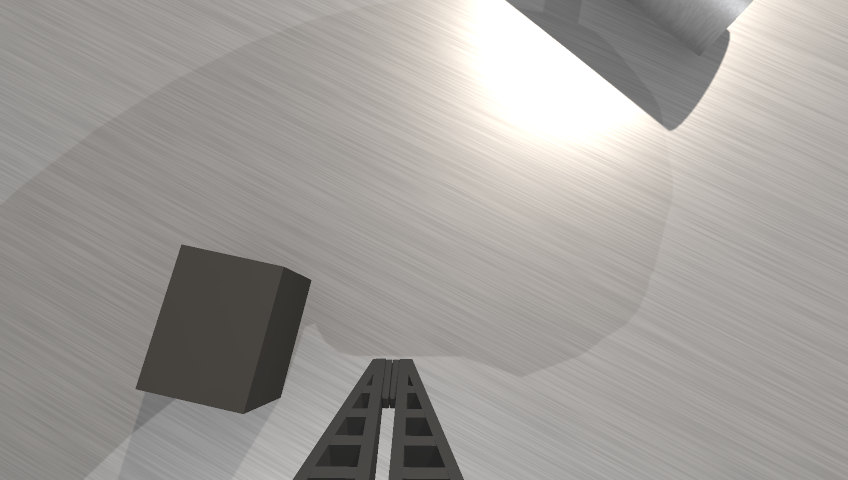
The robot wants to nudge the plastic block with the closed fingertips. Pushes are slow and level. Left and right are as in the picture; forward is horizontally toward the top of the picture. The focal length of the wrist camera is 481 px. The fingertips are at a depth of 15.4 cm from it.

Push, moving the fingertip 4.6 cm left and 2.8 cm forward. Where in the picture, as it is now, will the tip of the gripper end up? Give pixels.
(255, 276)

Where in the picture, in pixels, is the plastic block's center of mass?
(235, 327)

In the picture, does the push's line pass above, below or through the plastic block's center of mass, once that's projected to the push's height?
Above it

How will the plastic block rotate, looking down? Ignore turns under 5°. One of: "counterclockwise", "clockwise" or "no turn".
counterclockwise

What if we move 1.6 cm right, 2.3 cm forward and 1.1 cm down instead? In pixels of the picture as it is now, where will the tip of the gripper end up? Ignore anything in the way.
(440, 295)
